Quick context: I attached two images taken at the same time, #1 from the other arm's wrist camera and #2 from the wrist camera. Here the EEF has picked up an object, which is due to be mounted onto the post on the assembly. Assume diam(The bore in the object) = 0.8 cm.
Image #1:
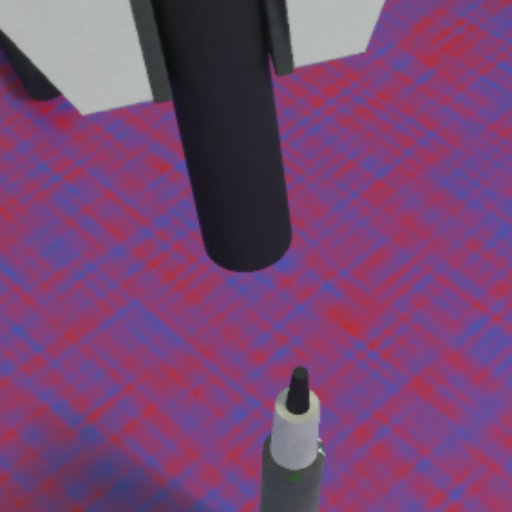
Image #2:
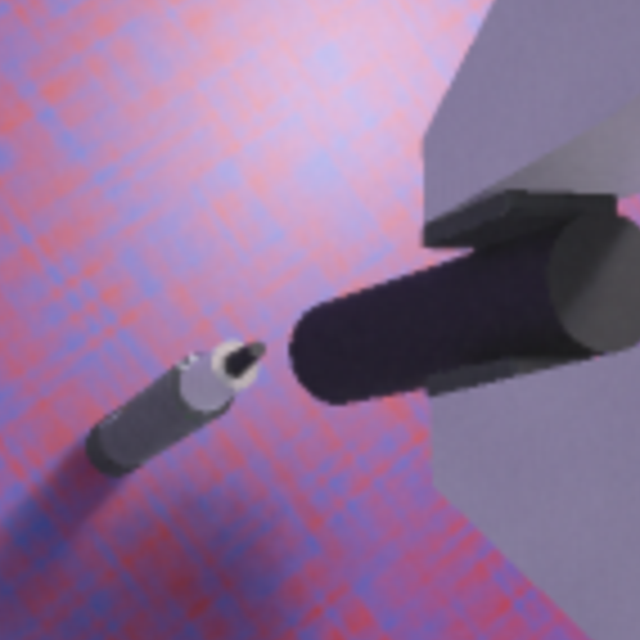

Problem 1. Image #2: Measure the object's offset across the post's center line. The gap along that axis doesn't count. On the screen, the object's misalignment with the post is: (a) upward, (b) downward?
(b) downward

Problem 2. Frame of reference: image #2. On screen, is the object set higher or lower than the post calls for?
lower

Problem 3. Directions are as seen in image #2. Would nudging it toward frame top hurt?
No

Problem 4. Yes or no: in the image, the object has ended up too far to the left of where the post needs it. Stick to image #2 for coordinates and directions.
Yes

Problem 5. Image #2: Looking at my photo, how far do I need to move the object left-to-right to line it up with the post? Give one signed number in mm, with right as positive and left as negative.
+1.7 mm

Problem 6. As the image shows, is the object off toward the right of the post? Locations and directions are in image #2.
No

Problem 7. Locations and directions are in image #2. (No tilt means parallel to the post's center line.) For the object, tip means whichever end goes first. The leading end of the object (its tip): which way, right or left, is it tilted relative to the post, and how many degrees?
Left, 2°

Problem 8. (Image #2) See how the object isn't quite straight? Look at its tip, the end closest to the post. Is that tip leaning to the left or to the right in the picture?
Left

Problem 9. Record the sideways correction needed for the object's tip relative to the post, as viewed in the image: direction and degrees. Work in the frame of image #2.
Right, 2°

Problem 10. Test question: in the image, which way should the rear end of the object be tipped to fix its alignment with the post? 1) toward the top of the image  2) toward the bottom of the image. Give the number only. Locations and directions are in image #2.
1

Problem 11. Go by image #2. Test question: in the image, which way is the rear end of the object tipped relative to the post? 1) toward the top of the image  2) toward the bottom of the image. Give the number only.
2
